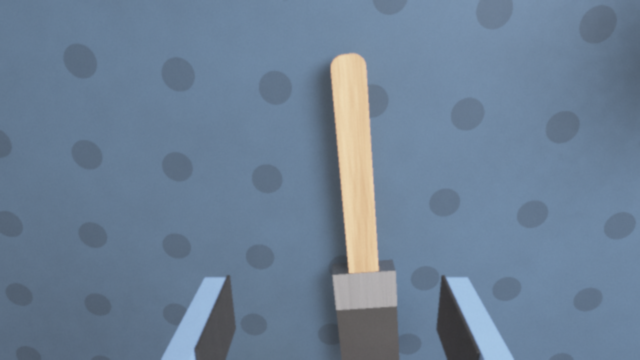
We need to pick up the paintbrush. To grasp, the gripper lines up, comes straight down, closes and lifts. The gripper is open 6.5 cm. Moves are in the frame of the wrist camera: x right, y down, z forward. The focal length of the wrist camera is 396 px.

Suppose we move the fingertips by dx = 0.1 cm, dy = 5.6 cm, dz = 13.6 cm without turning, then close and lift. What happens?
A finger hits the paintbrush on the way in.

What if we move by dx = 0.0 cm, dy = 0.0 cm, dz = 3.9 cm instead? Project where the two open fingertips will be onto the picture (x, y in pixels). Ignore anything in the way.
[253, 273] and [410, 273]

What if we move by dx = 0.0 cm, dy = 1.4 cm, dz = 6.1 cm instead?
[261, 291] and [399, 291]
